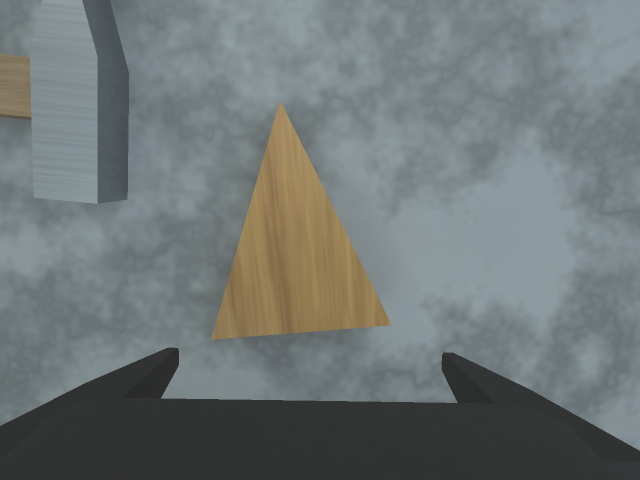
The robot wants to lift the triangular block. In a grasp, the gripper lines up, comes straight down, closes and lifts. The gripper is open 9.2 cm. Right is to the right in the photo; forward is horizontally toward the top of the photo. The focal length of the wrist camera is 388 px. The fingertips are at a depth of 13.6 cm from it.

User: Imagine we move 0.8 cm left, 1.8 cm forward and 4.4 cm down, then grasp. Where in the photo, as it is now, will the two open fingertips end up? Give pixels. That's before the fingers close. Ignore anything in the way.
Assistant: (192, 273) and (395, 277)

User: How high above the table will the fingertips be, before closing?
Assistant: 1.1 cm

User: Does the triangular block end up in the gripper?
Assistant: Yes

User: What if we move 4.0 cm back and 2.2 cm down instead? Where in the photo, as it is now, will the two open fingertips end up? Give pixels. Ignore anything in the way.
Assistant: (203, 419) and (419, 422)
